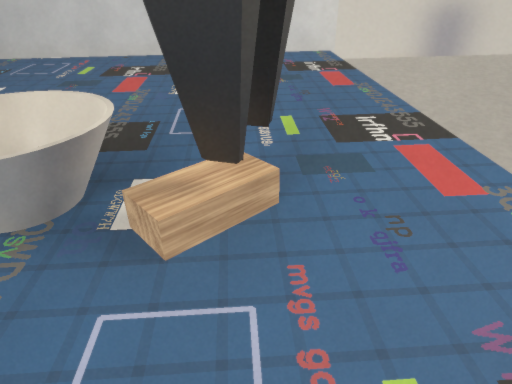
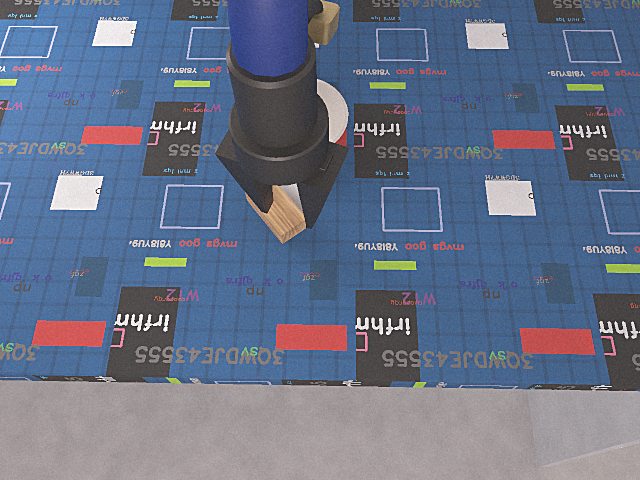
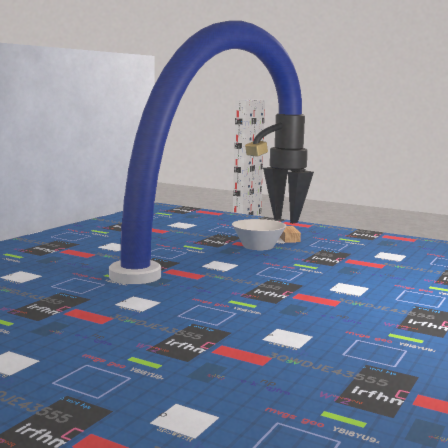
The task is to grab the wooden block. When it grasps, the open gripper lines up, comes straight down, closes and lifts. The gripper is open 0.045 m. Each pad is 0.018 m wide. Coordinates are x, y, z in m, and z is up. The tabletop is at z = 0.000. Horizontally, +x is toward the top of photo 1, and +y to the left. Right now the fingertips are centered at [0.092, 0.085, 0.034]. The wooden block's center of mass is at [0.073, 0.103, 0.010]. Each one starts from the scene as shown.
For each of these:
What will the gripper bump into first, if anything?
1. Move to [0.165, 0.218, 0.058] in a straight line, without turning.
The bowl
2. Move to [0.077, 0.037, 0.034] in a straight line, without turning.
Nothing
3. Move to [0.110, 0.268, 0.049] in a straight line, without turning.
The bowl
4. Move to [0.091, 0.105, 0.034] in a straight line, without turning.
Nothing
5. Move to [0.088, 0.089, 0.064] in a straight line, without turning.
Nothing
